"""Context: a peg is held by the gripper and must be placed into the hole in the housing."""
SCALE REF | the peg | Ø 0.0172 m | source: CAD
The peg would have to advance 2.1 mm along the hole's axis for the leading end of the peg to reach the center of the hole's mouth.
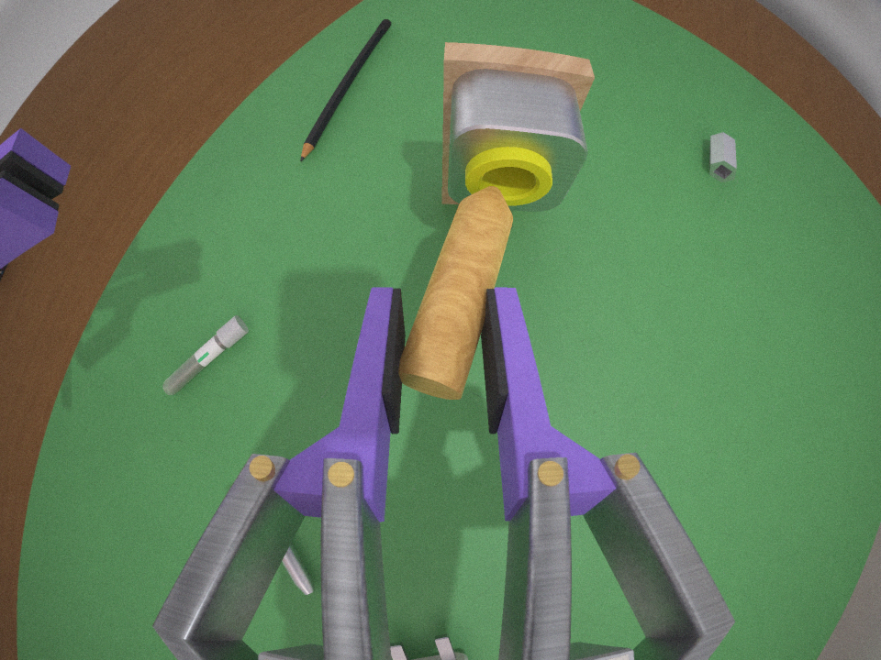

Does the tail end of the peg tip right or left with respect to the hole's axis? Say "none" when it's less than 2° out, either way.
Left
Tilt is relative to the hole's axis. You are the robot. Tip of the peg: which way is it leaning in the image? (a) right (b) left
a
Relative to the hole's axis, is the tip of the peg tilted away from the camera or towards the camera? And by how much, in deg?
Away, 12°
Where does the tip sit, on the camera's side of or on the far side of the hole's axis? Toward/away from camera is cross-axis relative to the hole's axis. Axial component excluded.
Far side
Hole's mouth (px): [508, 184]
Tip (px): [493, 191]
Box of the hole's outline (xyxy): [481, 168, 536, 198]
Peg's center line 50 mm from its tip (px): [447, 329]
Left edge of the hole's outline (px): [481, 184]
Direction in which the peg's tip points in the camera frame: [0.30, -0.89, 0.35]
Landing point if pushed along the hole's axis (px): [493, 186]
